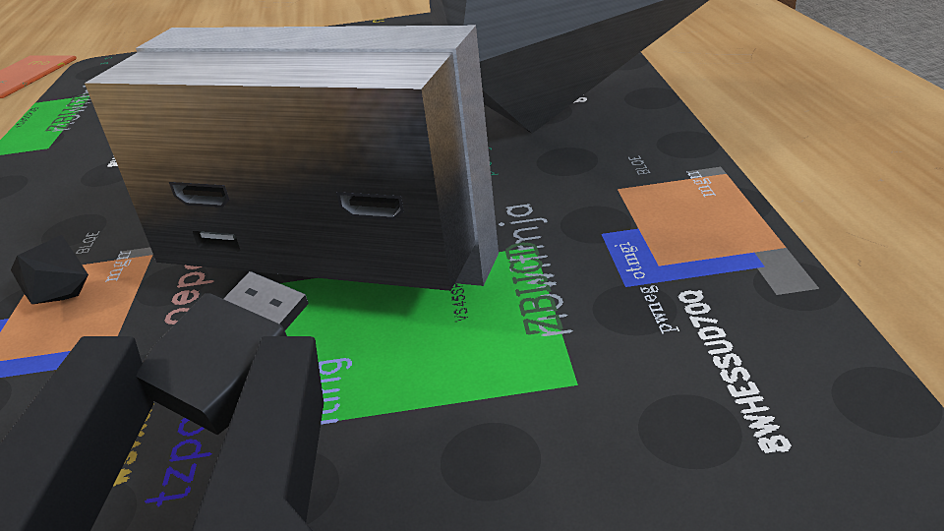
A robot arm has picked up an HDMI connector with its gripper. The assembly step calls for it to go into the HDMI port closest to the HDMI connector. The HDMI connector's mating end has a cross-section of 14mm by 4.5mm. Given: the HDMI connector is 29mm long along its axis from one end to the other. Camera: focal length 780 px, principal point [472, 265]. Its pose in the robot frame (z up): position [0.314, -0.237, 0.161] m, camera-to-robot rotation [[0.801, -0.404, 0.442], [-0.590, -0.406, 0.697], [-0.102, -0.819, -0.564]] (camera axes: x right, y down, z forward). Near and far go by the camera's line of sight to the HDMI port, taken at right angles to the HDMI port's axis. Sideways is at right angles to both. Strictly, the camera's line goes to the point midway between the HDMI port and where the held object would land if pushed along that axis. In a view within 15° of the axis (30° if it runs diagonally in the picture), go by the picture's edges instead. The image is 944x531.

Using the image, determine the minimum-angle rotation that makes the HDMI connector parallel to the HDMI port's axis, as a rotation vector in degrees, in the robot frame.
[-7, 9, 15]

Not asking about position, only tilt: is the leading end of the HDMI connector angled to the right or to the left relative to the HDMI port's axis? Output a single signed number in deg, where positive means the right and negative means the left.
+3

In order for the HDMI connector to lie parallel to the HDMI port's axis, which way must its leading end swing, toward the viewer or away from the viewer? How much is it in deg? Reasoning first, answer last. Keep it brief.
If it were straight, the HDMI connector would be seen about 48° from end-on
It's seen about 67° from end-on
Its back end leans 67 - 48 = 19° away from the viewer, so its leading end points toward the viewer
Answer: away, 19°

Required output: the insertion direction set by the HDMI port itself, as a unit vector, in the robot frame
[0.80, 0.60, 0.00]

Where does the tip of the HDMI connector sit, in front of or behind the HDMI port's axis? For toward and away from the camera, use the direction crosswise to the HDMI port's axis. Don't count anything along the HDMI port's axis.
behind

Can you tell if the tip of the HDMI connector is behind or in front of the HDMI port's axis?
behind

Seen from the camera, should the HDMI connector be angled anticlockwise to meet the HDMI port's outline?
Yes

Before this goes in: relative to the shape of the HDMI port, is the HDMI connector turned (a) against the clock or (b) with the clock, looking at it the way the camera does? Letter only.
b

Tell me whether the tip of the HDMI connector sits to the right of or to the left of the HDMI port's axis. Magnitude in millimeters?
left, 4.1 mm

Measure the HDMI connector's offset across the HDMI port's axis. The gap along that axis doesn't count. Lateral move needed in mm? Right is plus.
4.1 mm
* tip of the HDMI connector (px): [280, 289]
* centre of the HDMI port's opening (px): [370, 206]
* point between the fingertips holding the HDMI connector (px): [205, 372]
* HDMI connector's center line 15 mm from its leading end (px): [230, 345]
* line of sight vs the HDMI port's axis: 40°
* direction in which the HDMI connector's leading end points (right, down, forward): [0.49, -0.67, 0.55]
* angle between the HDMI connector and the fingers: 34°
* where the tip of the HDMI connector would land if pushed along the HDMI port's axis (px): [349, 204]
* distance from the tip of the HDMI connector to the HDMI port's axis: 5.3 mm
